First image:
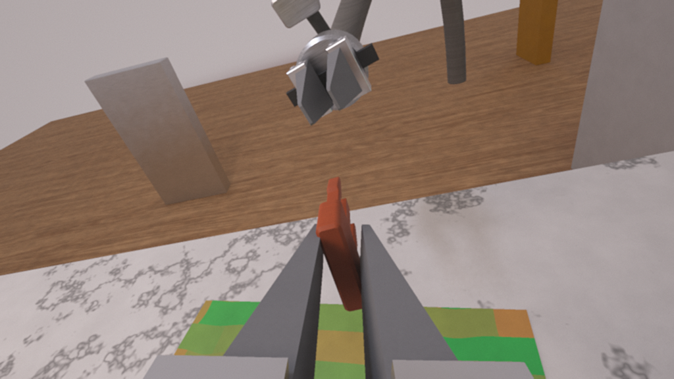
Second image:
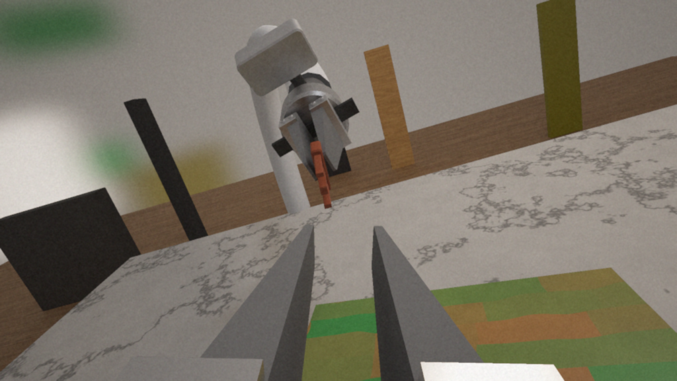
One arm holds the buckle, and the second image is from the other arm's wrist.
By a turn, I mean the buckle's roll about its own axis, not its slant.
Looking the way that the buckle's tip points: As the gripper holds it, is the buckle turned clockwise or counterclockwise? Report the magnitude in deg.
17° counterclockwise
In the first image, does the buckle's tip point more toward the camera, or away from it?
away
